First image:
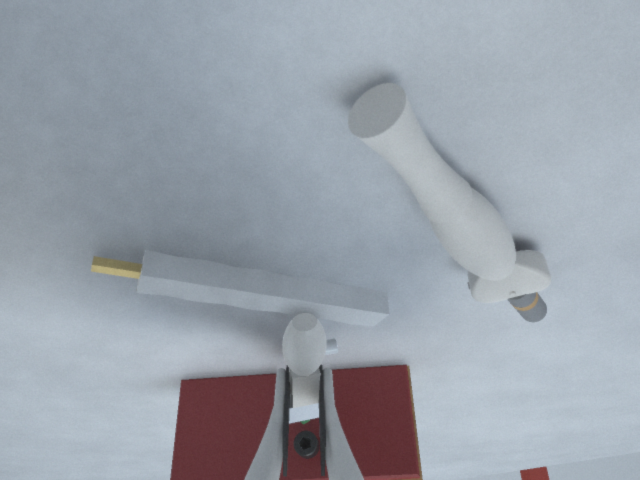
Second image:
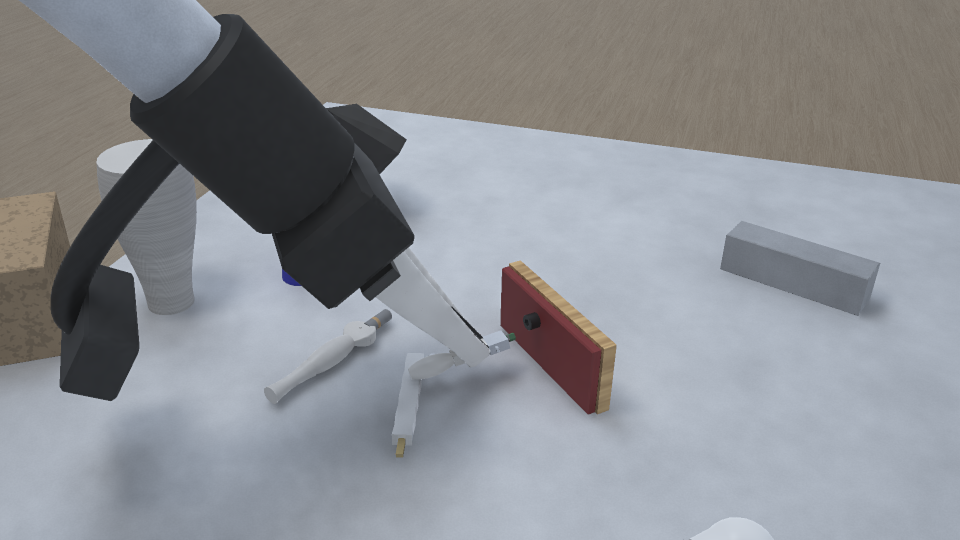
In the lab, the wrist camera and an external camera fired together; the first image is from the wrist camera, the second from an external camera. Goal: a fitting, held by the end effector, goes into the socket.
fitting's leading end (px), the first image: (304, 418)
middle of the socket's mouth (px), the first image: (305, 442)
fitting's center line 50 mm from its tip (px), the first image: (304, 343)
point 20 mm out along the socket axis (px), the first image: (295, 431)
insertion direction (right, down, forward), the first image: [0.14, 0.51, 0.85]
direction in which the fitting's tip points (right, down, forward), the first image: [-0.02, 0.67, 0.74]
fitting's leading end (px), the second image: (514, 335)
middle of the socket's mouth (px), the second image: (526, 322)
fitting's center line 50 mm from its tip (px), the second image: (428, 367)
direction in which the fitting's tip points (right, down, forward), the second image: [0.93, -0.32, 0.18]
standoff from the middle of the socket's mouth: 7 mm
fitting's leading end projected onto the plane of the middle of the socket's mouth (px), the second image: (525, 332)
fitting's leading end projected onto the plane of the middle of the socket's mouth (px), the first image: (307, 423)
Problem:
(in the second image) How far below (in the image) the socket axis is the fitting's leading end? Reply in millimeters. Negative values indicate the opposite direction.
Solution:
5
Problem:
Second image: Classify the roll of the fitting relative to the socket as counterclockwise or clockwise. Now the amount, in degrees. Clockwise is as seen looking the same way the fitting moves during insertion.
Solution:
counterclockwise, 12°
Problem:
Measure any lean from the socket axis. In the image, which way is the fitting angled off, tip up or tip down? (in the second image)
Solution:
Tip up
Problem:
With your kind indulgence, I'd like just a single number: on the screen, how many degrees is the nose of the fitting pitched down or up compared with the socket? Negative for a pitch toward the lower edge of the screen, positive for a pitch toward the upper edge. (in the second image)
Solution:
+2°
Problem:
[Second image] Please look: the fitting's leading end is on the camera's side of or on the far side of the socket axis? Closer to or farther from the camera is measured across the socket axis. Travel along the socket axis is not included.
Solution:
far side
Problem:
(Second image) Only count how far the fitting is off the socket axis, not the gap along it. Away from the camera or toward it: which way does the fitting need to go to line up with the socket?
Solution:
toward
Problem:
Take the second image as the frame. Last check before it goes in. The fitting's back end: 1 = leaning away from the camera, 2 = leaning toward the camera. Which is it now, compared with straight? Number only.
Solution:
1
